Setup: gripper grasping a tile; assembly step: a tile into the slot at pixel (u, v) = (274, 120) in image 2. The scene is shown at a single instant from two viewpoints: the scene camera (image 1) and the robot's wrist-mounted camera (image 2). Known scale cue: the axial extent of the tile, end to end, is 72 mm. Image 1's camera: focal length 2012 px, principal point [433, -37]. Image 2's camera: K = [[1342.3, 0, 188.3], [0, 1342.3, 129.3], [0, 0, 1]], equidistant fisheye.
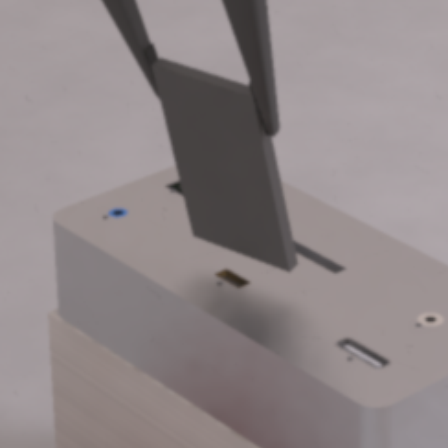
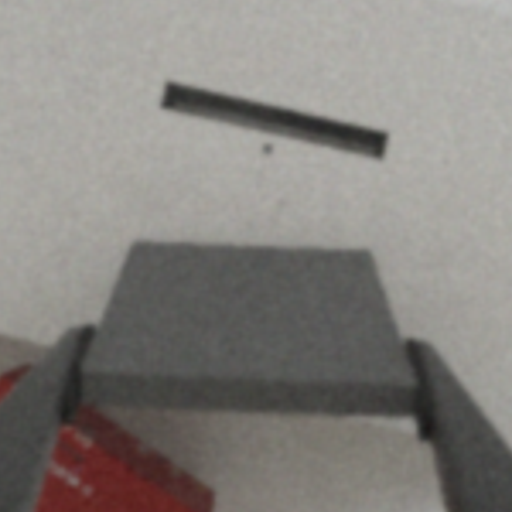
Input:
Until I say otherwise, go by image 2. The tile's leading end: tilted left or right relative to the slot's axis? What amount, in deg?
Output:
0°
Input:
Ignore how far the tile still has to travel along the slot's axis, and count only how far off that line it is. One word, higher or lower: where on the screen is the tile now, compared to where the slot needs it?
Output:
lower
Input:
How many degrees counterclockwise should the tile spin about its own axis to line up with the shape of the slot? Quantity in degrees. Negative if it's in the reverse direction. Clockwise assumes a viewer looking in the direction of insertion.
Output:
-11
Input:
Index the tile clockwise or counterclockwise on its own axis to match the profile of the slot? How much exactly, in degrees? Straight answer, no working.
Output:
11° clockwise
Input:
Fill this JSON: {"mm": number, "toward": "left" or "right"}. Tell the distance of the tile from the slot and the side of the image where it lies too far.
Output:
{"mm": 4.4, "toward": "left"}
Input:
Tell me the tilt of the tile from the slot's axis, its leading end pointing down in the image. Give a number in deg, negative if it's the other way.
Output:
-14
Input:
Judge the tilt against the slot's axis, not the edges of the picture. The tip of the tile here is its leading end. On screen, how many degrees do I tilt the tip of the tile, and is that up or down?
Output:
14°, down
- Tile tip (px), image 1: [244, 250]
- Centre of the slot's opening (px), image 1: [300, 249]
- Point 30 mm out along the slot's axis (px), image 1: [299, 170]
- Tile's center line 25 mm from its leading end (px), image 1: [231, 192]
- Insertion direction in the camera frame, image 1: [-0.02, 0.94, 0.35]
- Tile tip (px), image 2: [251, 258]
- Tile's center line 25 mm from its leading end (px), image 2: [250, 295]
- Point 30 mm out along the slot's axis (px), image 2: [277, 99]
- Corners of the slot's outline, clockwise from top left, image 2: [166, 80], [389, 132], [383, 160], [159, 108]
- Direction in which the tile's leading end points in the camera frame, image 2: [0.05, -0.14, 0.99]
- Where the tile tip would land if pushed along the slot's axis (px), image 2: [251, 258]
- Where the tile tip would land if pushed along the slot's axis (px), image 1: [245, 276]
